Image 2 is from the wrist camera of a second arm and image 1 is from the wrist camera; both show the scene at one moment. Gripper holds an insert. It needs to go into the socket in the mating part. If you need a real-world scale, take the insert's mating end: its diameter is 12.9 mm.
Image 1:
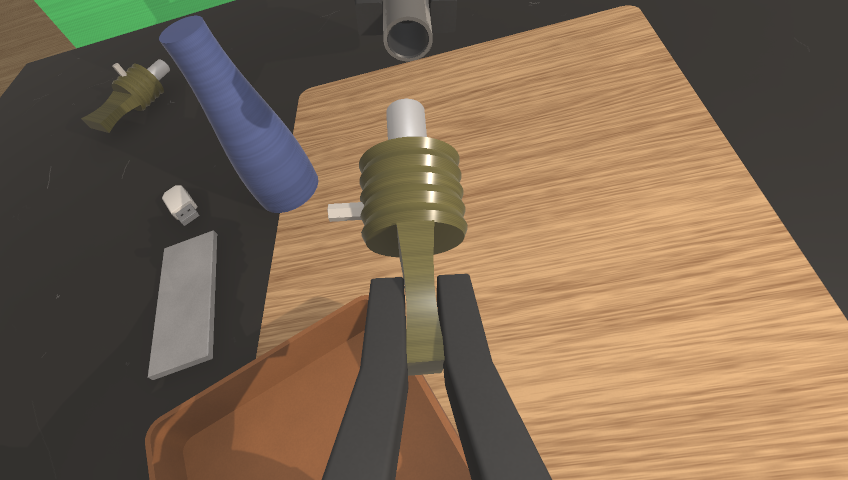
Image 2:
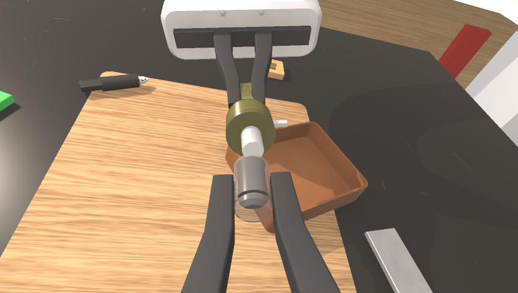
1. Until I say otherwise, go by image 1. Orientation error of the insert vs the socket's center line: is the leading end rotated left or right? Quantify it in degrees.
1 deg left
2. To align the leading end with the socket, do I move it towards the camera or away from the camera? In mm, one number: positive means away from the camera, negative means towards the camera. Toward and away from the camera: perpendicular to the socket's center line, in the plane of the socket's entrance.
-11
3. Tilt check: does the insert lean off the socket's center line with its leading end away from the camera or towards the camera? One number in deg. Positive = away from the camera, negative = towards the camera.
-14
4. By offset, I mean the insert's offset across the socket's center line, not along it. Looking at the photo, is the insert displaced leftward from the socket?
Yes
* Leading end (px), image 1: [405, 110]
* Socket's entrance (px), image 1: [408, 39]
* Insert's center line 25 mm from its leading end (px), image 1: [410, 175]
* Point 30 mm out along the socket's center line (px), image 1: [412, 96]
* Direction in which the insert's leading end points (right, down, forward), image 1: [-0.08, -0.93, 0.36]
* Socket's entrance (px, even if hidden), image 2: [250, 166]
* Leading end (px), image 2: [253, 151]
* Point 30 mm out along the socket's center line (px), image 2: [248, 128]
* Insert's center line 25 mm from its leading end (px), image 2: [250, 132]
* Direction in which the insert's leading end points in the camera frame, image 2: [0.08, 0.48, -0.87]
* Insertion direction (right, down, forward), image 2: [0.06, 0.67, -0.74]
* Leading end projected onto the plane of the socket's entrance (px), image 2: [255, 180]
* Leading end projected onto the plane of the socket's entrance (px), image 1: [402, 68]
